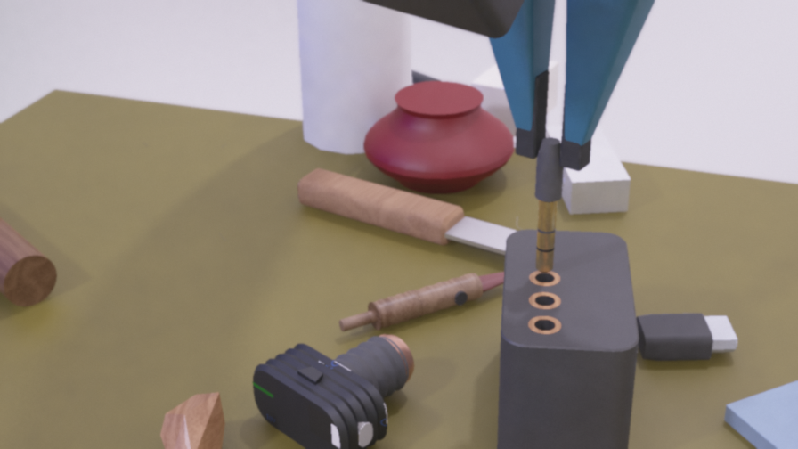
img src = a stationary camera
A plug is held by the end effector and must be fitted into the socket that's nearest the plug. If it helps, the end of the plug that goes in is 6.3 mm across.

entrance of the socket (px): (544, 278)
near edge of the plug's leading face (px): (544, 272)
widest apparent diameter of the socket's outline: 20 px
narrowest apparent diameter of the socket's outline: 10 px
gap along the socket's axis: 1.3 mm
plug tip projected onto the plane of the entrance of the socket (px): (544, 272)
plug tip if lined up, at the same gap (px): (544, 274)
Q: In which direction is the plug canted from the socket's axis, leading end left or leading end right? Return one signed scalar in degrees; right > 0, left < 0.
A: 0
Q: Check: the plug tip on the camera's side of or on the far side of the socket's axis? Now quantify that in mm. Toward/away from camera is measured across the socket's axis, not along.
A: 3.7 mm to the far side
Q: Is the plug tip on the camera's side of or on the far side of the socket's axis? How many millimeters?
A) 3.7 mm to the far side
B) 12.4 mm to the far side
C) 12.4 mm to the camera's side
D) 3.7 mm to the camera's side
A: A
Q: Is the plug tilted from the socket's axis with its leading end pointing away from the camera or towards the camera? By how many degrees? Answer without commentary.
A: 0°
